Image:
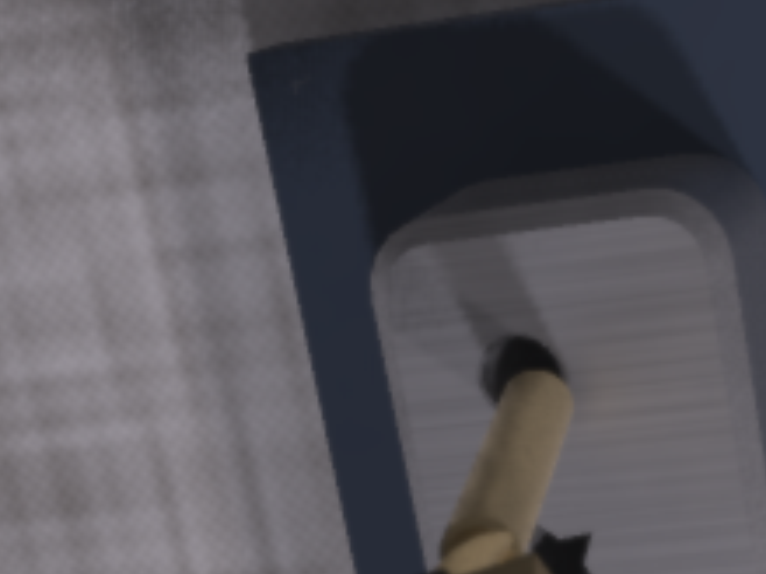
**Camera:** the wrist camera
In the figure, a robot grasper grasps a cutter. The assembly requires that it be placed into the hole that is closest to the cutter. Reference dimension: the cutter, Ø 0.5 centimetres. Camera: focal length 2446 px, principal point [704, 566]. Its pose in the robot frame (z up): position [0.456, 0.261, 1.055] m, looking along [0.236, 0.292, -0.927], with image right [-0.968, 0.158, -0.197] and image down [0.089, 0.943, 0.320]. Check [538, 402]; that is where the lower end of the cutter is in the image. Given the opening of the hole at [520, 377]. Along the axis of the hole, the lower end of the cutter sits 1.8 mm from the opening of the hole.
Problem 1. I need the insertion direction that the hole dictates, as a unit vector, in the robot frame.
[0.00, 0.00, -1.00]
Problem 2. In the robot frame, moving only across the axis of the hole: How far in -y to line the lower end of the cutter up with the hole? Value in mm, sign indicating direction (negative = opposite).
2
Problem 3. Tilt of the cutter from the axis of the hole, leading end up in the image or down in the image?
up
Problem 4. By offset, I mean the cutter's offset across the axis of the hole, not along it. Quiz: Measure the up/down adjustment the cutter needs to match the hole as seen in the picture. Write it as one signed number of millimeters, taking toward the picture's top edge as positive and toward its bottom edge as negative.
+1 mm
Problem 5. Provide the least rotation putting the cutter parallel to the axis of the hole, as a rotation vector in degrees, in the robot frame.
[6, 7, 0]
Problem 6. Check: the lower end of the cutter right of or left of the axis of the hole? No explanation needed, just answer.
right
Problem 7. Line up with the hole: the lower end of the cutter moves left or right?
left
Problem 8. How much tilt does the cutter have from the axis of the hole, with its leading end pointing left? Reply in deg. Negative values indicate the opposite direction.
7
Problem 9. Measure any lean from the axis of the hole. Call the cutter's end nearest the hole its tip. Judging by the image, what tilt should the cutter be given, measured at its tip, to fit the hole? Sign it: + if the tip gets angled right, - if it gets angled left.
7°
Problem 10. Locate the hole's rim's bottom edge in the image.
[521, 416]
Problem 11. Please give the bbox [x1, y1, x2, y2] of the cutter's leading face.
[509, 375, 566, 429]
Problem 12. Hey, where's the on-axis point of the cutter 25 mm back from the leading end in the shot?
[484, 544]
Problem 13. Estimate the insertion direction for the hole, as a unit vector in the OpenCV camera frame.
[0.20, -0.32, 0.93]
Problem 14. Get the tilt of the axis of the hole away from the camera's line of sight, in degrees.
21 degrees
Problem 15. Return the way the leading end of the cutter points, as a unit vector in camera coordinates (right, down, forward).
[0.07, -0.40, 0.91]
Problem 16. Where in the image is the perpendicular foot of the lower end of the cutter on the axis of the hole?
[513, 383]
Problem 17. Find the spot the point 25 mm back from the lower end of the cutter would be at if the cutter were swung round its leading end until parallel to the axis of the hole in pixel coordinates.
[430, 509]
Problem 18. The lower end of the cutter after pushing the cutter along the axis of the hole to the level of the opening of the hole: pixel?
[544, 395]
